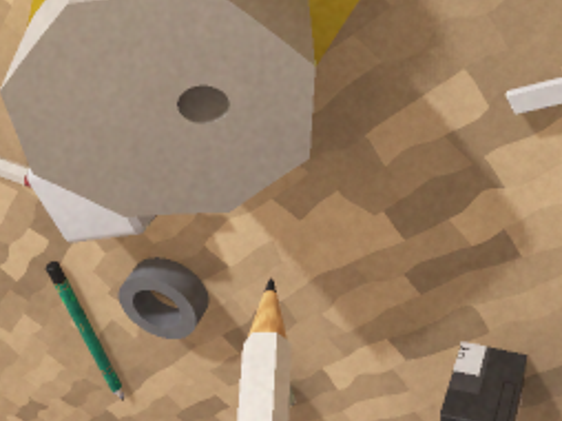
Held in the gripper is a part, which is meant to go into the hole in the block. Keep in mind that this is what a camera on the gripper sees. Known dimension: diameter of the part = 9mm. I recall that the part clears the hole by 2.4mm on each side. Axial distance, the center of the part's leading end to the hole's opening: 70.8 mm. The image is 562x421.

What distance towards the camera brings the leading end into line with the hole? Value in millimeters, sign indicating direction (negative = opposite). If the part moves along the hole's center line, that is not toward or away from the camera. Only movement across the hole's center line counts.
-9.9

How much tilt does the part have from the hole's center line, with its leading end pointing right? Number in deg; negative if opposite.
3

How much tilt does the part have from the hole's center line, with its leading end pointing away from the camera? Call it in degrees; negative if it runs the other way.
0

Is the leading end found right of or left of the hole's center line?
right

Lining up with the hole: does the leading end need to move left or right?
left

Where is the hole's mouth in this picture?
(203, 105)

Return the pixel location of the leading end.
(271, 279)

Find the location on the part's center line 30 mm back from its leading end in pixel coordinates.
(263, 411)

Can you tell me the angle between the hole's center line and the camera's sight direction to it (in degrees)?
37°

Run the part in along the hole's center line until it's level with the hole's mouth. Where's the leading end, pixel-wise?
(269, 79)
